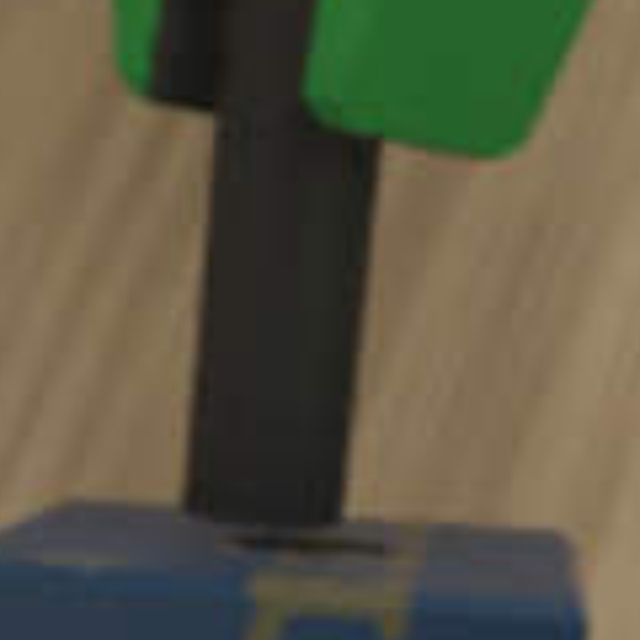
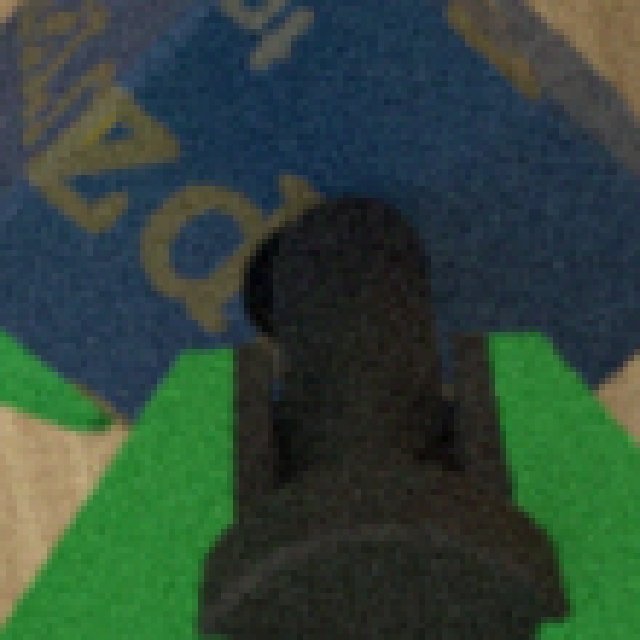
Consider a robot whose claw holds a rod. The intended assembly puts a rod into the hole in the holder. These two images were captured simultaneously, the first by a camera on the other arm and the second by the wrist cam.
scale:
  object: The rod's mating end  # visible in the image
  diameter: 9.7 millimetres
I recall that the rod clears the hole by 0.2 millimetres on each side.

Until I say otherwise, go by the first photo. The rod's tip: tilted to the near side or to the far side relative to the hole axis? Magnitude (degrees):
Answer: far side, 6°

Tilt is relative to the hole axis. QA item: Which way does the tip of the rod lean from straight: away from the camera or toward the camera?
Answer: The tip leans 6° away from the camera.

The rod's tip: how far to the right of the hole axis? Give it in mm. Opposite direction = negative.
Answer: -2.9

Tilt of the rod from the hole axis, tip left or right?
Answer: left
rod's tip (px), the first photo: x=262, y=512
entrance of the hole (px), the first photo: x=308, y=544
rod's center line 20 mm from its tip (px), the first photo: x=295, y=170
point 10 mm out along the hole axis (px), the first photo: x=318, y=376
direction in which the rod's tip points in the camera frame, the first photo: [-0.09, 0.96, 0.28]
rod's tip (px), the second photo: x=350, y=265
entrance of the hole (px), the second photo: x=317, y=285
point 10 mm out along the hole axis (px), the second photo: x=337, y=356
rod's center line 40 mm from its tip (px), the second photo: x=377, y=591
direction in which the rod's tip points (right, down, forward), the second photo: [-0.01, -0.44, 0.90]
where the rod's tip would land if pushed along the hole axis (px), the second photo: x=346, y=254
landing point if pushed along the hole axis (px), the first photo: x=260, y=542
